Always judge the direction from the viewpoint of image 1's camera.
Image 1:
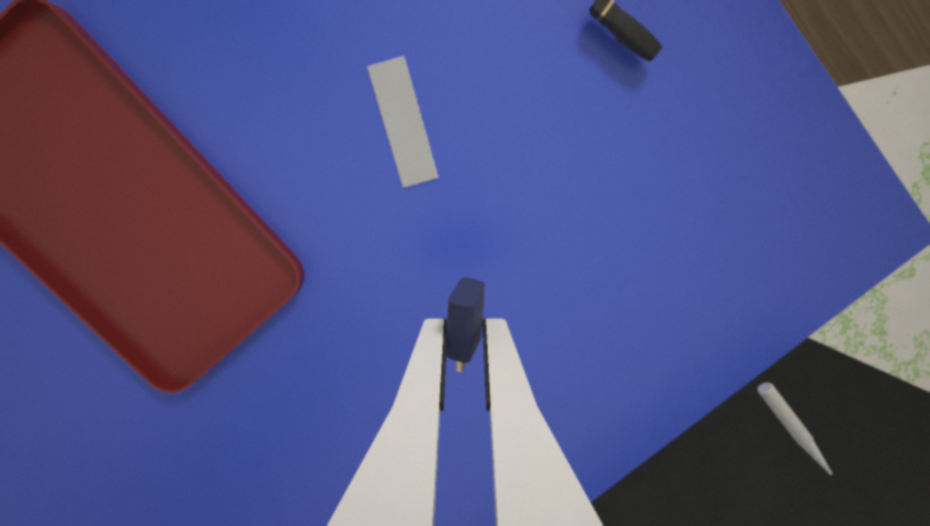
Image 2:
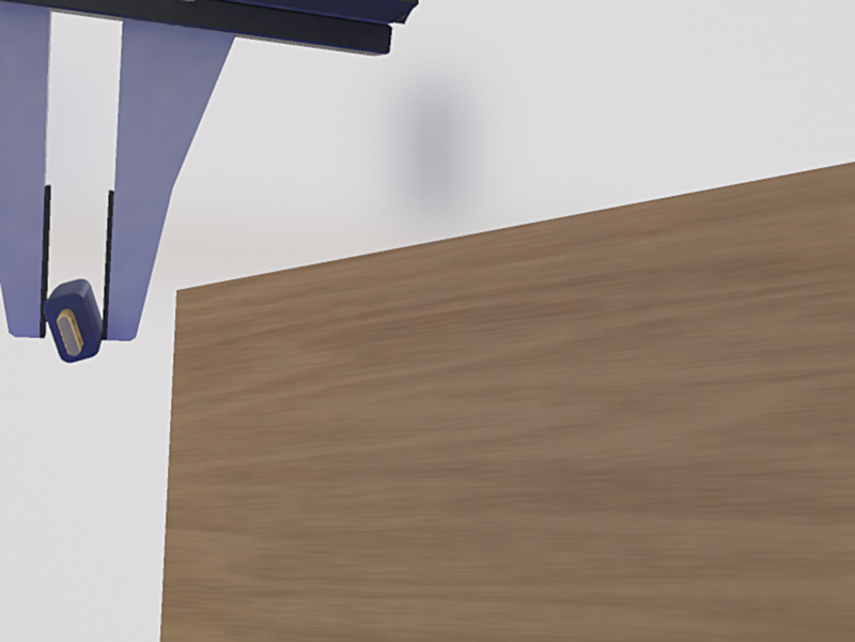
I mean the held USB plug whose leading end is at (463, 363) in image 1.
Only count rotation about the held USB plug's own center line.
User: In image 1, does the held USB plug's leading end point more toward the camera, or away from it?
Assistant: Away

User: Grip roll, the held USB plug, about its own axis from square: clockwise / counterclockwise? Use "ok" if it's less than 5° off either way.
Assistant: Clockwise

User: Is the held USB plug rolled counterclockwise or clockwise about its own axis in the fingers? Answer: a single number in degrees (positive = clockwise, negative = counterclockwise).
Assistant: +19.7
